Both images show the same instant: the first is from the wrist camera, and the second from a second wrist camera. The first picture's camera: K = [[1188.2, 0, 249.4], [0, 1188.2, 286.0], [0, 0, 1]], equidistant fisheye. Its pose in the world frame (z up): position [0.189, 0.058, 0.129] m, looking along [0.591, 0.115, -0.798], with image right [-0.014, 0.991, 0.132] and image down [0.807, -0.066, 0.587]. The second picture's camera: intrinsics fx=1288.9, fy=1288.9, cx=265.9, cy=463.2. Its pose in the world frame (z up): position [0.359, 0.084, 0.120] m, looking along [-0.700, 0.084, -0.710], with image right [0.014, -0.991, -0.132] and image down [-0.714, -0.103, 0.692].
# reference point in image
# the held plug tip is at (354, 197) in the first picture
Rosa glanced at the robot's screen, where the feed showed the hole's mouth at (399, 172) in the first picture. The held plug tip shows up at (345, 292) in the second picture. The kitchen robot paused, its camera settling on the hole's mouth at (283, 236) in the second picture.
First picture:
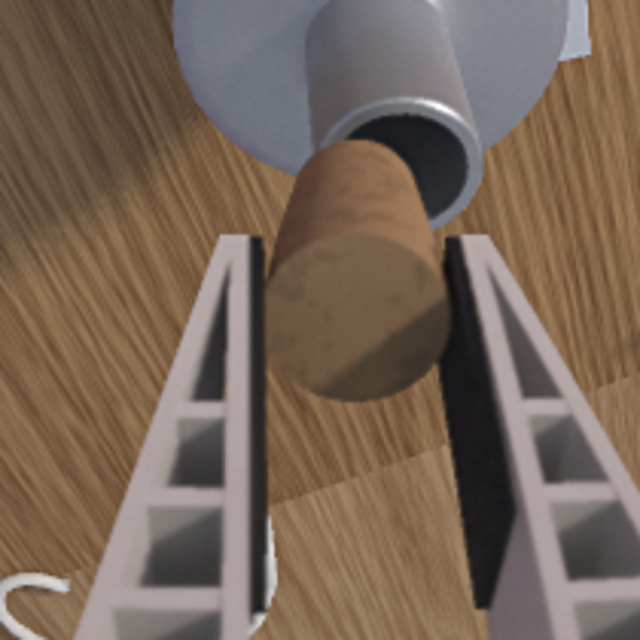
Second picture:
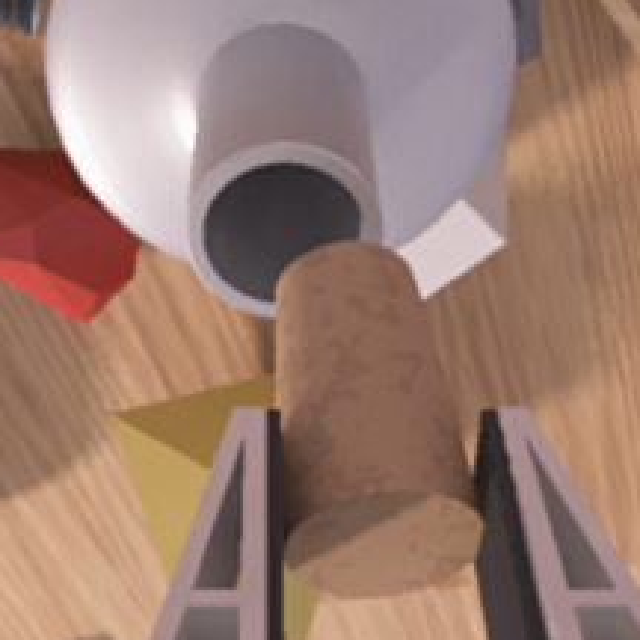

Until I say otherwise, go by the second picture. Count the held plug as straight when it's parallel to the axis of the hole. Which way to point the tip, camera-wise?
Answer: Away from the camera.
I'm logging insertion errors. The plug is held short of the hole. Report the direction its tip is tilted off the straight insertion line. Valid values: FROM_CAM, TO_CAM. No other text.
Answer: TO_CAM
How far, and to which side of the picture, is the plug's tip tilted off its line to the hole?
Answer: 4° to the left
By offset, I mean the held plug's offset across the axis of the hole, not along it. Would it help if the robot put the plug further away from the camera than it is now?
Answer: No
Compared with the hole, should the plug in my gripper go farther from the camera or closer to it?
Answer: It should go closer to the camera.
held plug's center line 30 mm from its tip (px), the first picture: (355, 302)
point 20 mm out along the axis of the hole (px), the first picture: (415, 264)
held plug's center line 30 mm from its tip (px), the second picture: (379, 511)
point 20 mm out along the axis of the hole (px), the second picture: (285, 332)
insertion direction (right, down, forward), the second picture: [0.00, -0.65, 0.76]
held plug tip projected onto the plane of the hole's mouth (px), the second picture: (341, 251)
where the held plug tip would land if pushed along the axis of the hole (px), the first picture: (350, 159)
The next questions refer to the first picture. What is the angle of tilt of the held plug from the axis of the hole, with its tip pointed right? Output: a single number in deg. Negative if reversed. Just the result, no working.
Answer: +2
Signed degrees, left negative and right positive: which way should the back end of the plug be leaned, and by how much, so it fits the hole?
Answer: +2°
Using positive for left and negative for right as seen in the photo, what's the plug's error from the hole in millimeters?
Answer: +6.4 mm
